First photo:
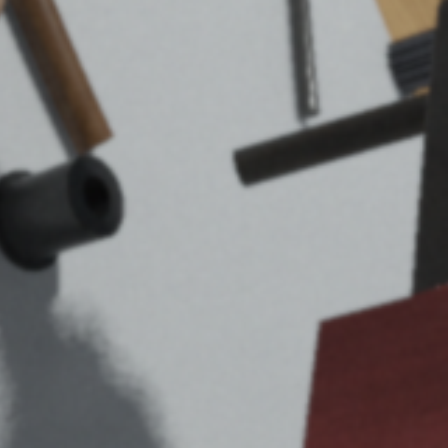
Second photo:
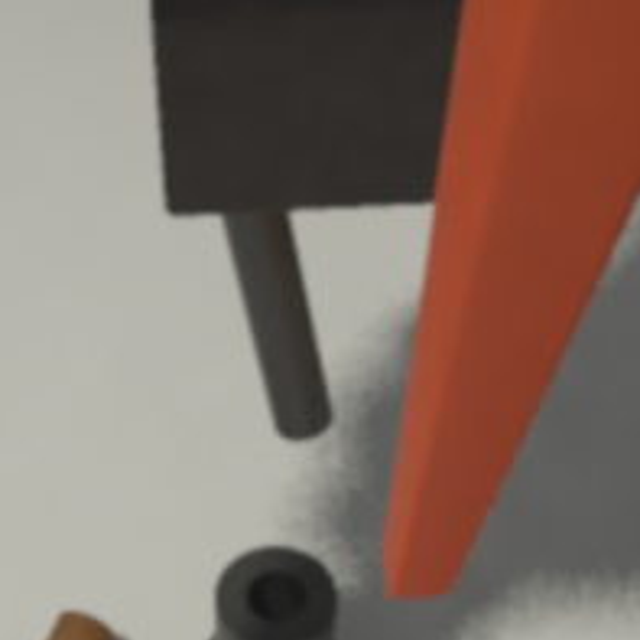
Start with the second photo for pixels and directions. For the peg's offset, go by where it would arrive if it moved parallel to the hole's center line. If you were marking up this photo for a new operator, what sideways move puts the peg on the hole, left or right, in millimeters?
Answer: Left, 1.7 mm

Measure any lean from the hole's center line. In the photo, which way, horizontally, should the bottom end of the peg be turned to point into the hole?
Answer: Left

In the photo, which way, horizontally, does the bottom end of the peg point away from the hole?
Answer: Right

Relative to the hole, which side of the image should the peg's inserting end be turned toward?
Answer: Left

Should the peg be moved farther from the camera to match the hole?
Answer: No

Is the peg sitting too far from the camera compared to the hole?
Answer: Yes

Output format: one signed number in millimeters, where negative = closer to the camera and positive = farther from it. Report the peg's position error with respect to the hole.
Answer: 2.8

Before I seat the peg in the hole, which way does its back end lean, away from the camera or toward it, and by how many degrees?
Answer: Away from the camera, by 9 degrees.
